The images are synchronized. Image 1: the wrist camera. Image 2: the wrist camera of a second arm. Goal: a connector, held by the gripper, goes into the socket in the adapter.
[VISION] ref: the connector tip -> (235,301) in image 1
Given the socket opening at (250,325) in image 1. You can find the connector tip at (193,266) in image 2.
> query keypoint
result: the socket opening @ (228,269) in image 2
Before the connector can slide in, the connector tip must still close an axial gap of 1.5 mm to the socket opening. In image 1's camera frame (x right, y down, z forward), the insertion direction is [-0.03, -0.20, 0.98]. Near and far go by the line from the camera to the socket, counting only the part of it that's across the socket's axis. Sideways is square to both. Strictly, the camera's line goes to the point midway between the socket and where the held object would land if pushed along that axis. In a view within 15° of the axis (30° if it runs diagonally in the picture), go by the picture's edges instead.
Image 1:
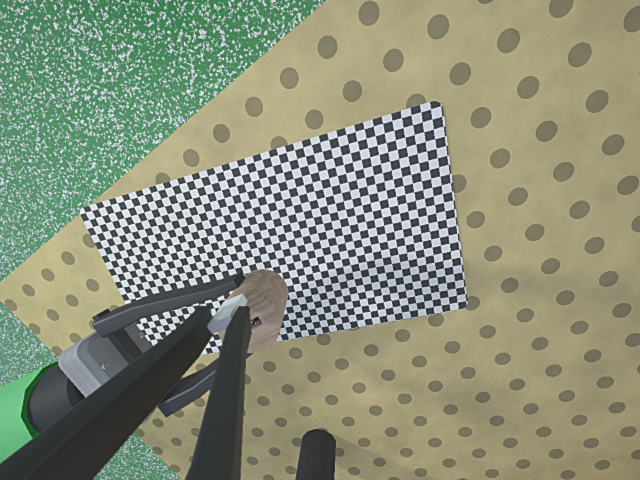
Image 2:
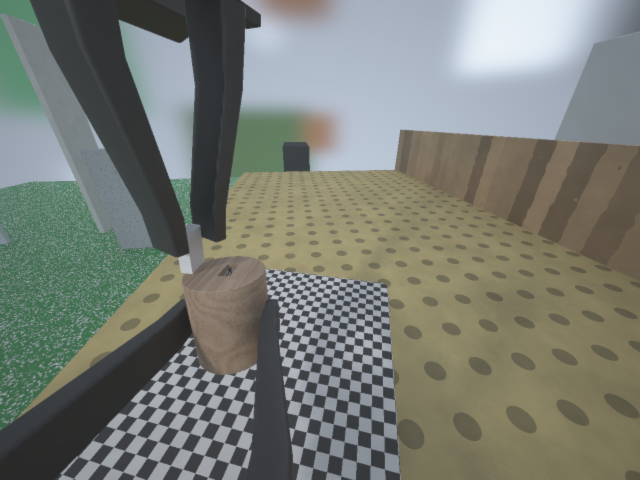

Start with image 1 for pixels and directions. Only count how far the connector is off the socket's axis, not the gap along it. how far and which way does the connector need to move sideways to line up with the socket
17 mm right

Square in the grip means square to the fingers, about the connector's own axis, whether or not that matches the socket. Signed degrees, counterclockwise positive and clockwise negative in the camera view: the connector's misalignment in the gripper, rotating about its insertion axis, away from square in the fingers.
27°

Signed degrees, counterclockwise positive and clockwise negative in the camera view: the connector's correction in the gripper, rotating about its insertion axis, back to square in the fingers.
-27°

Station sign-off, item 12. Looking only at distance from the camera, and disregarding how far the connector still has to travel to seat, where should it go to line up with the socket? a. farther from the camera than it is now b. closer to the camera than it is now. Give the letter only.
a

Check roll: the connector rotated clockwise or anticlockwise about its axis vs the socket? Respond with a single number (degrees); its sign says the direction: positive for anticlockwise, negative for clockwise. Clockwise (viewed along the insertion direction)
-1

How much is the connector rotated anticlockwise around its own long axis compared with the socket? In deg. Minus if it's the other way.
-1

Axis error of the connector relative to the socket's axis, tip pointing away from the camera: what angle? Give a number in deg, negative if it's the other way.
-9
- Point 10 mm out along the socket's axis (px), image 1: (247,333)
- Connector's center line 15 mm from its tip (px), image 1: (227,315)
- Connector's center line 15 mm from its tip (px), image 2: (190,244)
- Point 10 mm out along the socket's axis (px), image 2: (226,254)
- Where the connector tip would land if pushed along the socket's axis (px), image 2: (194,269)
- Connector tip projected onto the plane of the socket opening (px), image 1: (236,300)

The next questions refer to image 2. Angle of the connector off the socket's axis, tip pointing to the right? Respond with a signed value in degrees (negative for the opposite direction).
-2

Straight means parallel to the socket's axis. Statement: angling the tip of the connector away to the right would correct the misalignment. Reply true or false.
true
